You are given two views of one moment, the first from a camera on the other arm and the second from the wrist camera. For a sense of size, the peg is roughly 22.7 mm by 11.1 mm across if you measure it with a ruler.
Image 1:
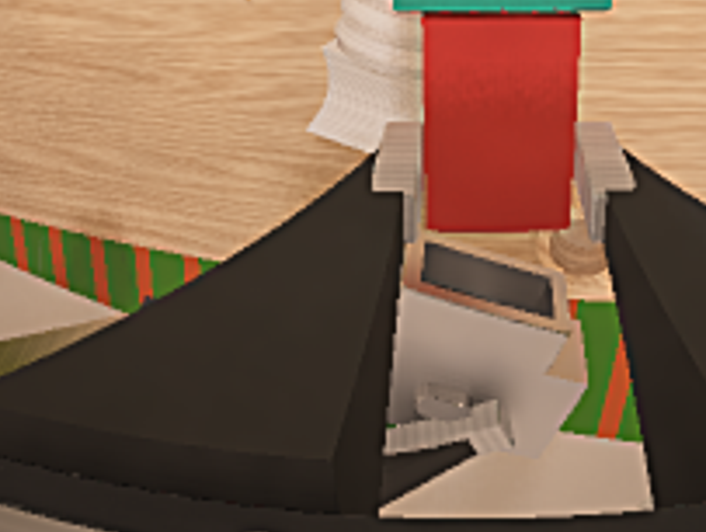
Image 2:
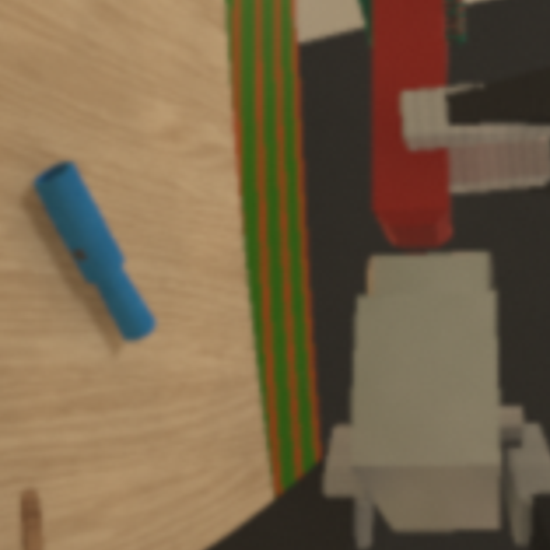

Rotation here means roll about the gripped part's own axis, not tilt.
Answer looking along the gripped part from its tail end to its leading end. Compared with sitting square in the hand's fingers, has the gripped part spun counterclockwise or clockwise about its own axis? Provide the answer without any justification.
Counterclockwise
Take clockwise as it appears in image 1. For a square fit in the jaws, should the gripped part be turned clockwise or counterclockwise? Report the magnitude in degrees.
Counterclockwise, 6 deg
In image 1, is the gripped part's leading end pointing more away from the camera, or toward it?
Toward
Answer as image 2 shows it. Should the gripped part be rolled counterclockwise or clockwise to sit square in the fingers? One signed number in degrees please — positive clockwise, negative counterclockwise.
6
